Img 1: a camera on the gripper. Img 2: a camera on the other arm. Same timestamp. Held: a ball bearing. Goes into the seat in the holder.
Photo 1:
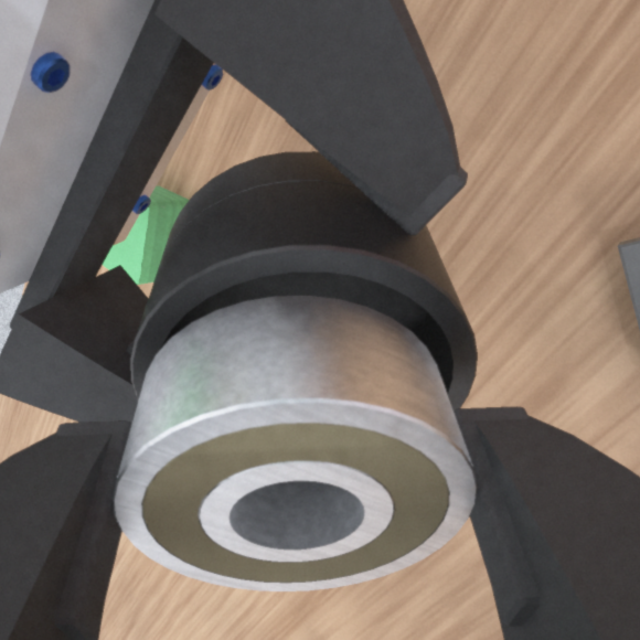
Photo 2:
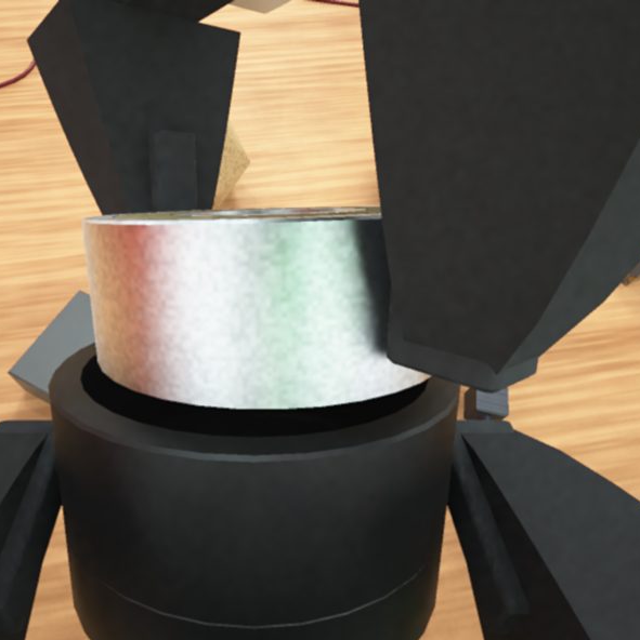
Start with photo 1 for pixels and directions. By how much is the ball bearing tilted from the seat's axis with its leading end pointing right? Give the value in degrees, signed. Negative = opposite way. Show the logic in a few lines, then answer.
Leading end at (293, 412)
10 mm back along its center line: (295, 468)
If it were straight, that would be at (294, 469)
The difference has a component of 0.8 px right
At about 7.1 px/mm, that's 0.8 / 7.1 = 0.1 mm
Its tail end leans asin(0.1 / 10) = 1° that way, so its leading end points left
So: -1
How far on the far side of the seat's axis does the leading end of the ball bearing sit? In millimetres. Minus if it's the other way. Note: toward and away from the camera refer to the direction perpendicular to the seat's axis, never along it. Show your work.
Photo 1: leading end at (293, 412), seat at (305, 390)
Photo 2: leading end at (270, 338), seat at (254, 358)
Let g be the gap along the axis, d the offset away from photo 1's camera, and s the offset to the right in photo 1
s ≈ -2.0 mm
In photo 1 it looks 3.3 mm out along the axis: 0.77 g + 0.64 d + 0.01 s = 3.3
In photo 2 it looks 2.3 mm across the axis (right is positive): 0.8 d - 0.6 s = 2.3
Solving: g = 3.2 mm, d = 1.4 mm
So: 1.4
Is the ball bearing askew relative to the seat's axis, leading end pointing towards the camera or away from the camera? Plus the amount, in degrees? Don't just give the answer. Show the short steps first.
If it were straight, the ball bearing would be seen about 52° from end-on
It's seen about 51° from end-on
Its tail end leans 52 - 51 = 1° towards the camera, so its leading end points away from the camera
So: Away, 1°
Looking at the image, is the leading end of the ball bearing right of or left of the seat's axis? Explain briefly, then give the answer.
Leading end at (293, 412), seat at (305, 390)
Gap along the axis ≈ 3.3 mm
Pushed straight in, it lands at (292, 396)
Its miss has a component of 12.6 px left
Scale that way ≈ 6.21 px/mm
Offset = 12.6 / 6.21 = 2.0 mm
So: Left
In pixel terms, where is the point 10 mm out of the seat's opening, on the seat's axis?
(307, 443)
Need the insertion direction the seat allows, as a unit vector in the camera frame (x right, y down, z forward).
[-0.03, -0.65, 0.76]
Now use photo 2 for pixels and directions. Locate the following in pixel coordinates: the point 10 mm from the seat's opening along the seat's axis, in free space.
(254, 289)
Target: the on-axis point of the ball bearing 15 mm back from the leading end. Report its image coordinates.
(268, 229)
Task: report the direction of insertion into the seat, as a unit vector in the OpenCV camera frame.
[0.00, 0.97, 0.25]
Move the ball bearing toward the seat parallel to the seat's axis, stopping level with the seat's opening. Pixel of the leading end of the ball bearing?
(270, 360)
